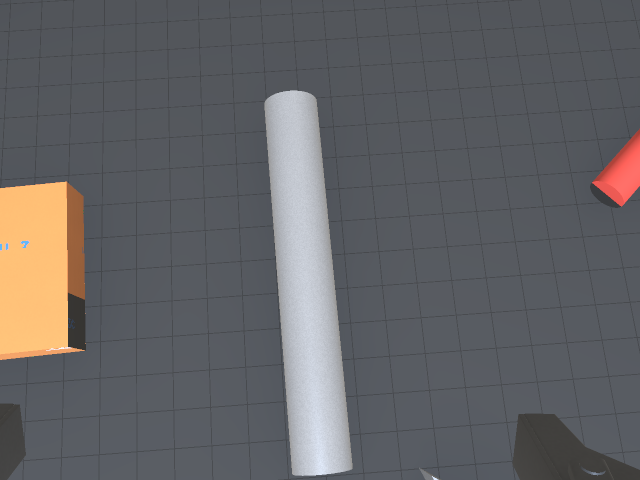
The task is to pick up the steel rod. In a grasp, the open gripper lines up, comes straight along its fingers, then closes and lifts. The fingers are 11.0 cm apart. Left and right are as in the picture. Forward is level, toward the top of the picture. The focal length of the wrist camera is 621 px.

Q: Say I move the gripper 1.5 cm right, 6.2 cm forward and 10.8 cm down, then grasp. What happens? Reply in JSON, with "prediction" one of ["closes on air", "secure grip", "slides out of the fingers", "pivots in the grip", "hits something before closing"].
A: {"prediction": "secure grip"}
